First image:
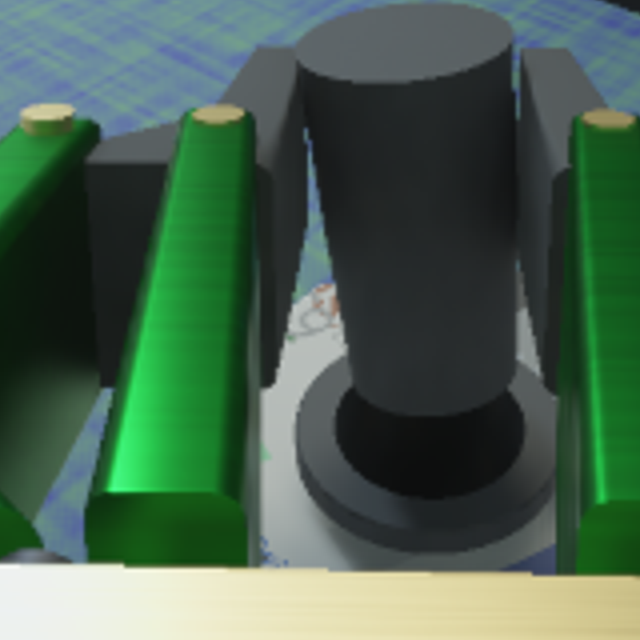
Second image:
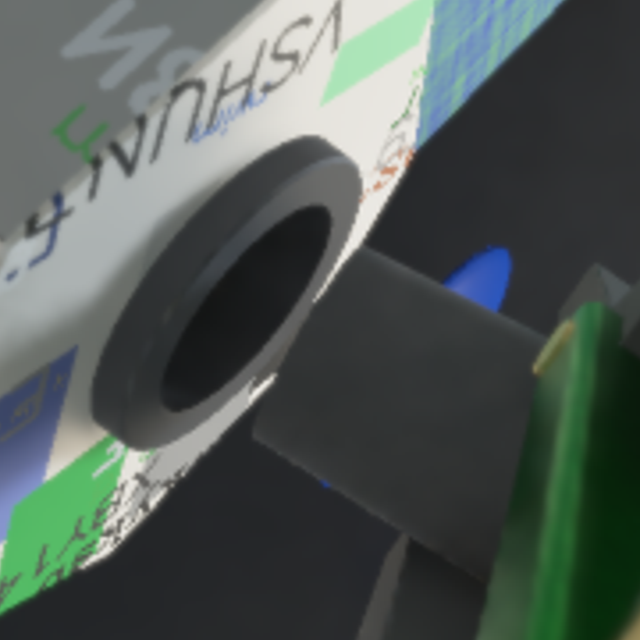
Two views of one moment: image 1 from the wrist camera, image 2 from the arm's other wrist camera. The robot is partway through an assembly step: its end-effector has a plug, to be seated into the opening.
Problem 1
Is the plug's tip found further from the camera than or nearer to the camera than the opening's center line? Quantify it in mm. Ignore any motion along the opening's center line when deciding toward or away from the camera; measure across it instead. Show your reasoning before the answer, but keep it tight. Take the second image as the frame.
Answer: The second image: leading end at x=308, y=341, opening at x=248, y=309
The first image: leading end at x=433, y=365, opening at x=429, y=423
Let g be the gap along the axis, d the offset away from the second image's camera, and s the offset downward in the second image
s ≈ -1.1 mm
In the second image it looks 6.0 mm out along the axis: 0.96 g + 0.29 d = 6.0
In the first image it looks 6.9 mm out along the axis: 0.68 g + 0.7 d - 0.21 s = 6.9
Solving: g = 4.8 mm, d = 4.9 mm
Final answer: 4.9 mm further

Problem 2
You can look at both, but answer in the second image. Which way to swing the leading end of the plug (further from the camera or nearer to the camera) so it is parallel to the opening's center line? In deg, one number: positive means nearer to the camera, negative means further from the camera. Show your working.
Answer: If it were straight, the plug would be seen about 75° from end-on
It's seen about 83° from end-on
Its rear end leans 83 - 75 = 8° further from the camera, so its leading end points nearer to the camera
Final answer: -8
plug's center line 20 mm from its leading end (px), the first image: x=420, y=220
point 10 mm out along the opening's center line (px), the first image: x=431, y=363
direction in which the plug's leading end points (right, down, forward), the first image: [0.09, 0.91, 0.41]
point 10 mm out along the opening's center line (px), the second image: x=335, y=377
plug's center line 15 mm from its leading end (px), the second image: x=451, y=422
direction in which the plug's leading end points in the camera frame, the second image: [-0.87, -0.49, -0.03]
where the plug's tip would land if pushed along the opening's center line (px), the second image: x=268, y=310
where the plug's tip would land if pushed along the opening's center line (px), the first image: x=433, y=394

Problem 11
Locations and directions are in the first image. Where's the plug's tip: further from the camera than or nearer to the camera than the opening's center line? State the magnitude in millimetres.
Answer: 4.9 mm further

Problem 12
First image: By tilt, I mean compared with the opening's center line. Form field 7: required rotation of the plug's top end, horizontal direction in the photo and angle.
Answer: Right, 6°

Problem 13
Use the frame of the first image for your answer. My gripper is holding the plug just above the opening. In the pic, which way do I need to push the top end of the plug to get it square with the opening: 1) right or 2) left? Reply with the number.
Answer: 1
